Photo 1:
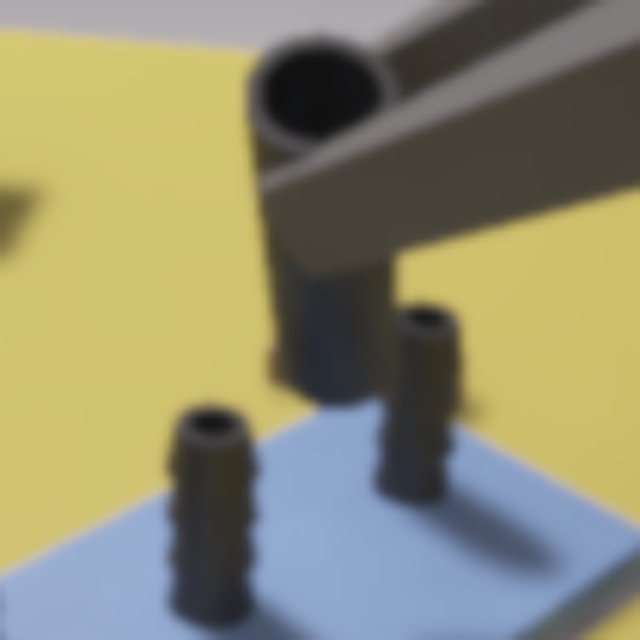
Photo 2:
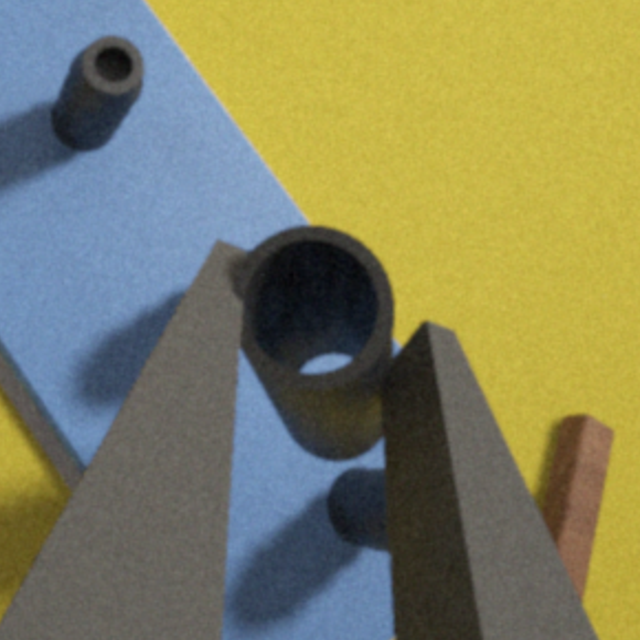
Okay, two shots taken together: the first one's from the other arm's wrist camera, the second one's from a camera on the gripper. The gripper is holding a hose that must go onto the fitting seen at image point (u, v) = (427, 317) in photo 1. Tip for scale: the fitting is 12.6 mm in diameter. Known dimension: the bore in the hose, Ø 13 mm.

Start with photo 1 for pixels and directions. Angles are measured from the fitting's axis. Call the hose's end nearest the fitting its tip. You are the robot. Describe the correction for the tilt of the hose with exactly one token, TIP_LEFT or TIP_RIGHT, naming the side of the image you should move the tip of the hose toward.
TIP_LEFT
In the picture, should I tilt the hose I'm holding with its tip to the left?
Yes
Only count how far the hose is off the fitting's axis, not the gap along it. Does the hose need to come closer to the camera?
No.
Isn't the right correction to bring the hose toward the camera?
No
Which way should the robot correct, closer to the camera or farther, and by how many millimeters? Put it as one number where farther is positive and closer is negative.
+21.2 mm
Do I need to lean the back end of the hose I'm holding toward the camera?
No.
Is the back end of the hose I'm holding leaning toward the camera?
Yes.
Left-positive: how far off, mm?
11.7 mm
